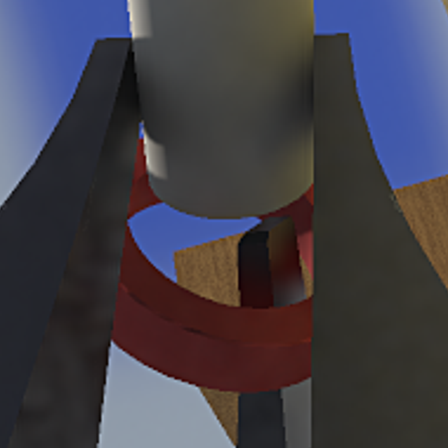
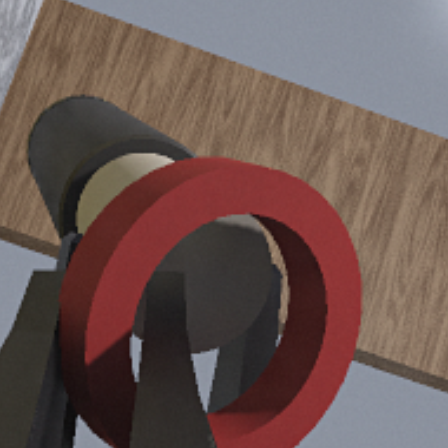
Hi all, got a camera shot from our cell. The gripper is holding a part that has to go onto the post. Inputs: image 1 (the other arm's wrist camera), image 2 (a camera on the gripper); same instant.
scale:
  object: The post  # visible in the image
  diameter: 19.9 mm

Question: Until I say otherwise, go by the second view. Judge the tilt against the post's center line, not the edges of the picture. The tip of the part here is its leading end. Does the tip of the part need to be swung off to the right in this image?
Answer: Yes.
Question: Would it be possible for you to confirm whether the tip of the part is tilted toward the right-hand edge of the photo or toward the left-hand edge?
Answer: It is tilted toward the left-hand edge.
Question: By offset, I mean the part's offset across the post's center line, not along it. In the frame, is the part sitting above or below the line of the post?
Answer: Below
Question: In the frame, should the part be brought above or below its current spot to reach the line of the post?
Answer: Above
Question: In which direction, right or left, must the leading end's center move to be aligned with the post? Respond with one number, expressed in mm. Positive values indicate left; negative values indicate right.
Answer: -0.4
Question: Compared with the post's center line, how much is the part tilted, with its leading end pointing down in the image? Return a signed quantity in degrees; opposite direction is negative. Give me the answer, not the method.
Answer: -2
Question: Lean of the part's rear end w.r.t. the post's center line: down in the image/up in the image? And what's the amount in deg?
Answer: down, 2°
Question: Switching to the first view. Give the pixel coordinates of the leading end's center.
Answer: [233, 227]
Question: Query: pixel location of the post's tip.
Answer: [233, 167]
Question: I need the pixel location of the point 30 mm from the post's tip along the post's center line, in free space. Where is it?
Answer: [247, 357]
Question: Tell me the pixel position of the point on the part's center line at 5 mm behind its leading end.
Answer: [221, 257]
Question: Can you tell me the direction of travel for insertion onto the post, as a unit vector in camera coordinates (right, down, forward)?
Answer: [-0.01, -0.88, -0.47]
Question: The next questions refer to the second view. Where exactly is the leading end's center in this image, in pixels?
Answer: [198, 312]
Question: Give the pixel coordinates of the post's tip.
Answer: [191, 273]
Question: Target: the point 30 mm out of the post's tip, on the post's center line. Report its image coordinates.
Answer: [252, 342]
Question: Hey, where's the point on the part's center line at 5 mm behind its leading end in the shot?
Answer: [222, 323]
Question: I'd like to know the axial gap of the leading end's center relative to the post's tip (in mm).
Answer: 6.3 mm
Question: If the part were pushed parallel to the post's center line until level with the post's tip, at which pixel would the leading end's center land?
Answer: [187, 299]
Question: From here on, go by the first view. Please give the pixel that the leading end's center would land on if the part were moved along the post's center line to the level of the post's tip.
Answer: [230, 183]
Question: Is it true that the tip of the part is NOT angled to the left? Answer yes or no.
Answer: yes
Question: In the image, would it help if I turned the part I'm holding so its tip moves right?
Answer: No
